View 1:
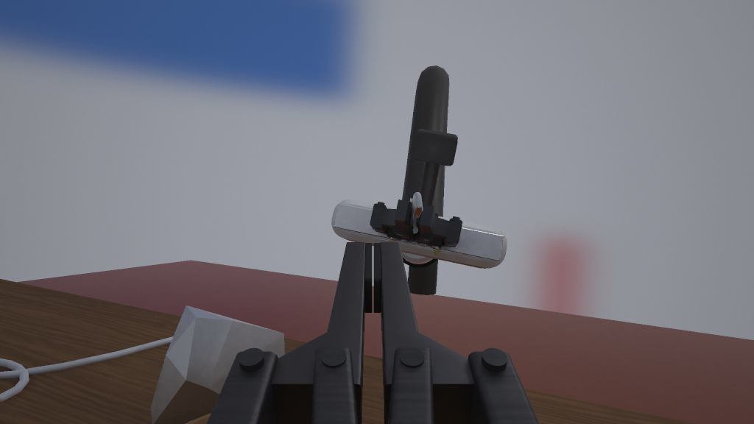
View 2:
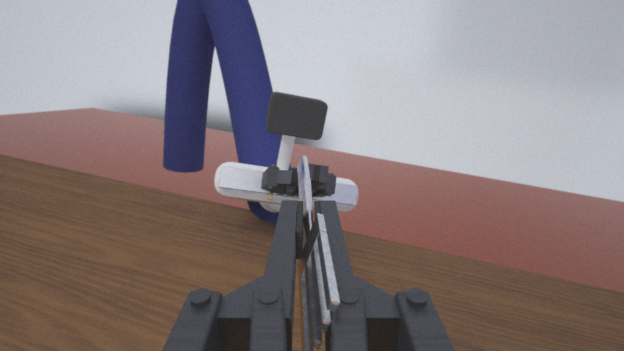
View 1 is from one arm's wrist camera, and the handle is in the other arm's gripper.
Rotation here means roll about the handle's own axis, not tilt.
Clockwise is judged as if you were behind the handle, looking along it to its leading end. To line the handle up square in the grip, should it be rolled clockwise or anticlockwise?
Anticlockwise
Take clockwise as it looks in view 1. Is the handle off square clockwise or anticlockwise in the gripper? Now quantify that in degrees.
19° anticlockwise
